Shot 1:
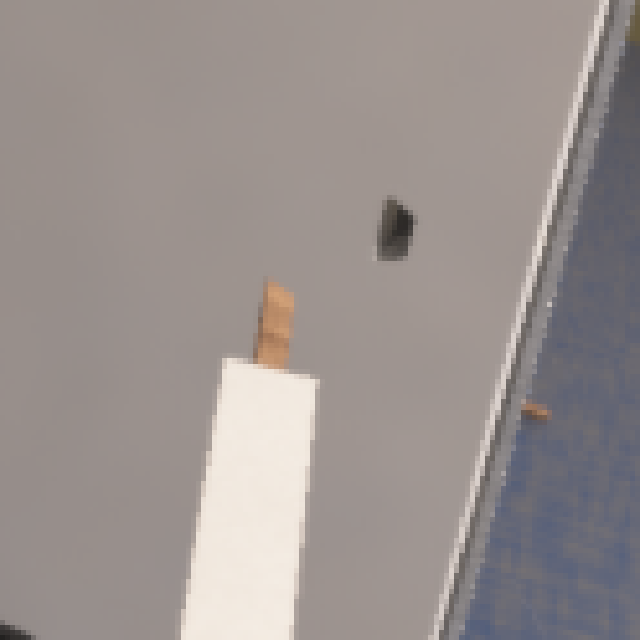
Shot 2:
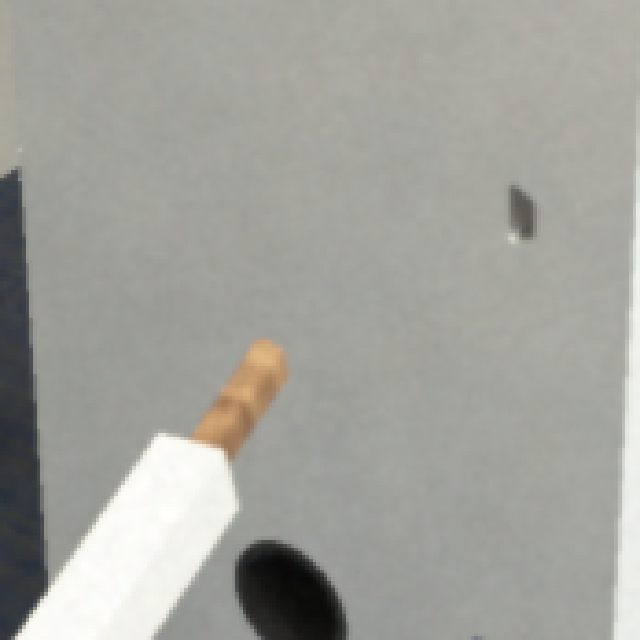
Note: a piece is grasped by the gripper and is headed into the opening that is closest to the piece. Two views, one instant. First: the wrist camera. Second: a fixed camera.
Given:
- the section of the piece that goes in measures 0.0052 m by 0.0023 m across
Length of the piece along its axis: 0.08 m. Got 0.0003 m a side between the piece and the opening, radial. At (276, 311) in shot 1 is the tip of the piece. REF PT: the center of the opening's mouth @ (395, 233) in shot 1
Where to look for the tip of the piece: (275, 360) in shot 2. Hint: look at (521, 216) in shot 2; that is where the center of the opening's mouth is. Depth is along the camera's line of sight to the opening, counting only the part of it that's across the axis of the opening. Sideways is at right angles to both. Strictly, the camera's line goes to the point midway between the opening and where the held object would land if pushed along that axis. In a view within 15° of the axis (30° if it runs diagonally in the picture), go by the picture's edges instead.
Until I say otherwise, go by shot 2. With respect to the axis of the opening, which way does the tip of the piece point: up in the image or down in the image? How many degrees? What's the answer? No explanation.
Up, 18 degrees
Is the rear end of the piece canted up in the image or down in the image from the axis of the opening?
Down
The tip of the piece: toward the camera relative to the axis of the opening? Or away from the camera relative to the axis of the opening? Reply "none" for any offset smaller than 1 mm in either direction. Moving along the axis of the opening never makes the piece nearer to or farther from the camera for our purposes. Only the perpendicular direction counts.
Away
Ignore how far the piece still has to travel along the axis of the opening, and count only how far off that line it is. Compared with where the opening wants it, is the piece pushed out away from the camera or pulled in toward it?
Pushed out
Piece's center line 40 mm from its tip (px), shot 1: (233, 638)
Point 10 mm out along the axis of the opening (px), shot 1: (379, 253)
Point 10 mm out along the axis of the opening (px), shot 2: (457, 260)
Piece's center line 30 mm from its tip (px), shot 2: (105, 607)
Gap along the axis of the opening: 30.5 mm
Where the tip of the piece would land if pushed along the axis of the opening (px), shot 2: (480, 222)
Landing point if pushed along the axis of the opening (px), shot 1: (340, 239)
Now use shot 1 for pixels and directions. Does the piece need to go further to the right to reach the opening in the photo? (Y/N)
Y
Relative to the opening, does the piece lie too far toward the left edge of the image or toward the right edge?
It lies too far toward the left edge.
